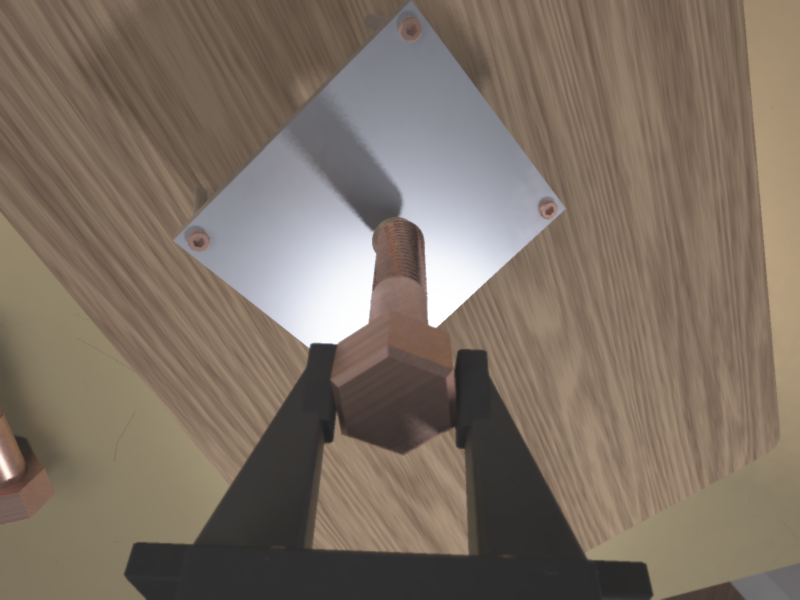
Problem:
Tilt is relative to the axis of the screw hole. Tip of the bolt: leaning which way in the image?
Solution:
Right

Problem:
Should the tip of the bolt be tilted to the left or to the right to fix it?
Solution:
The tip should be tilted to the left.

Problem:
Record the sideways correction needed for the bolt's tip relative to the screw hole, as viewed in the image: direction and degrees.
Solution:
Left, 16°

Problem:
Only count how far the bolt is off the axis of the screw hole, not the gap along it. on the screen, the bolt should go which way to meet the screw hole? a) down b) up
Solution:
a
